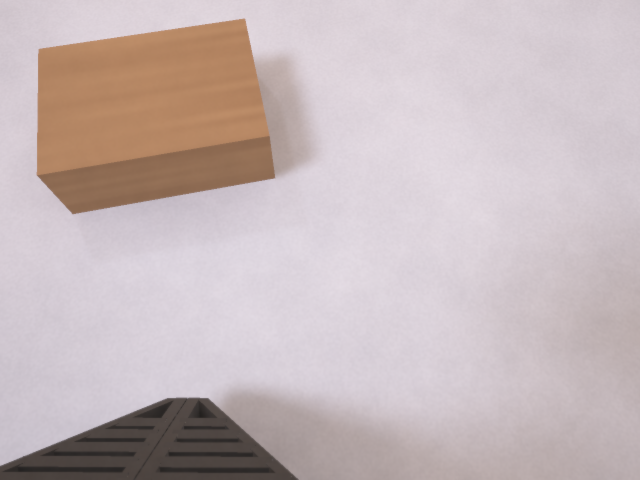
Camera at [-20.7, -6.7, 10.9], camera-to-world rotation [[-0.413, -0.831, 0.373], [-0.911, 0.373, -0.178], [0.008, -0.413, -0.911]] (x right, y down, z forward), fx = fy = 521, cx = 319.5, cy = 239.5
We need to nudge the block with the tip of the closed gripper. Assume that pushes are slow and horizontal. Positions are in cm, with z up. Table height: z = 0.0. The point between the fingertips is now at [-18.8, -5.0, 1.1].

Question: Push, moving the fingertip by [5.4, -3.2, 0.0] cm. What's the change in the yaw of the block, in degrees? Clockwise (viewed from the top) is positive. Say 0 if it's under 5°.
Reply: -18
